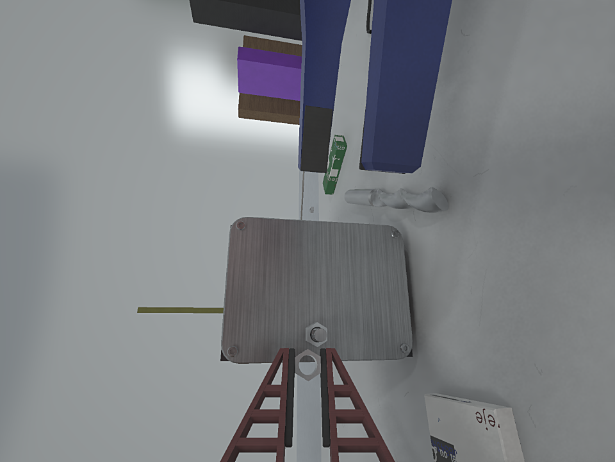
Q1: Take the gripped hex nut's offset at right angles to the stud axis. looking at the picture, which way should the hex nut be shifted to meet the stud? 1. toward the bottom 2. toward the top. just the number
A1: 2
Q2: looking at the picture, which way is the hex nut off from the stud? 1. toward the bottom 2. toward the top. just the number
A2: 1
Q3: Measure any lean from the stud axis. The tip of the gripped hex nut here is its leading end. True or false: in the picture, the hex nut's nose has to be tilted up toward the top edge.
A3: True
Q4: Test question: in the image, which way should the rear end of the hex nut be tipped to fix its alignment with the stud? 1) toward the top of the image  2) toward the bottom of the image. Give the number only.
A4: 2
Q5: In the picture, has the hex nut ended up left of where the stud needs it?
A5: Yes
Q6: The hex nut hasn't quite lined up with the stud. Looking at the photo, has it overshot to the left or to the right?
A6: It has overshot to the left.
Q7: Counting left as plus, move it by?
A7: -9 mm
